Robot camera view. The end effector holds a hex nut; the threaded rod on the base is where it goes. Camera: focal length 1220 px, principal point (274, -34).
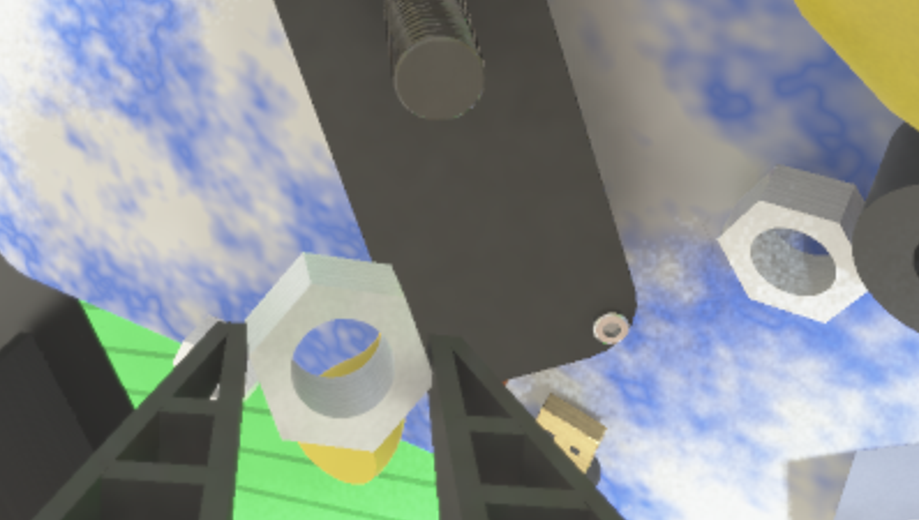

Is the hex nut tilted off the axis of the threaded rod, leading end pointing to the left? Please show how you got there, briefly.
Leading end at (332, 330)
10 mm back along its center line: (342, 368)
If it were straight, that would be at (332, 382)
The difference has a component of 11.2 px to the right
At about 8.57 px/mm, that's 11.2 / 8.57 = 1.3 mm
Its tail end leans asin(1.3 / 10) = 7° that way, so its leading end points to the left
=> Yes
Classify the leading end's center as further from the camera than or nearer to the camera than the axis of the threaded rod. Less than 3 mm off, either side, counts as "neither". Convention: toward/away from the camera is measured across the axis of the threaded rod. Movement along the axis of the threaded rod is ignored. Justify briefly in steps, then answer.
Leading end at (332, 330), threaded rod at (439, 80)
Gap along the axis ≈ 12.0 mm
Pushed straight on, it lands at (332, 277)
Its miss has a component of 188.2 px further from the camera
Scale that way ≈ 6.89 px/mm
Offset = 188.2 / 6.89 = 27.3 mm
=> Further
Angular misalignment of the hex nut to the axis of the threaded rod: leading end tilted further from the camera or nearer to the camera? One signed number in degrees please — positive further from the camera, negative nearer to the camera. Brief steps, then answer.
If it were straight, the hex nut would be seen about 35° from end-on
It's seen about 25° from end-on
Its tail end leans 35 - 25 = 10° nearer to the camera, so its leading end points further from the camera
=> +10
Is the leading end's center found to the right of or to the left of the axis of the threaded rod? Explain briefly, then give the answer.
Leading end at (332, 330), threaded rod at (439, 80)
Gap along the axis ≈ 12.0 mm
Pushed straight on, it lands at (332, 277)
Its miss has a component of 124.7 px to the left
Scale that way ≈ 7.72 px/mm
Offset = 124.7 / 7.72 = 16.2 mm
=> Left
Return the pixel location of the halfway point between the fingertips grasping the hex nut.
(337, 345)
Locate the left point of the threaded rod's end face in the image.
(394, 83)
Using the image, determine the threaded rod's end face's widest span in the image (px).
92 px
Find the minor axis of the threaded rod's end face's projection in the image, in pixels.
83 px
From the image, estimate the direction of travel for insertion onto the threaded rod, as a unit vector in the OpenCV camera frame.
[0.04, -0.31, 0.95]
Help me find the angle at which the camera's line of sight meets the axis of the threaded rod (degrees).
24 degrees
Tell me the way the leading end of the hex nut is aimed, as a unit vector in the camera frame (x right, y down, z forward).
[-0.07, -0.14, 0.99]
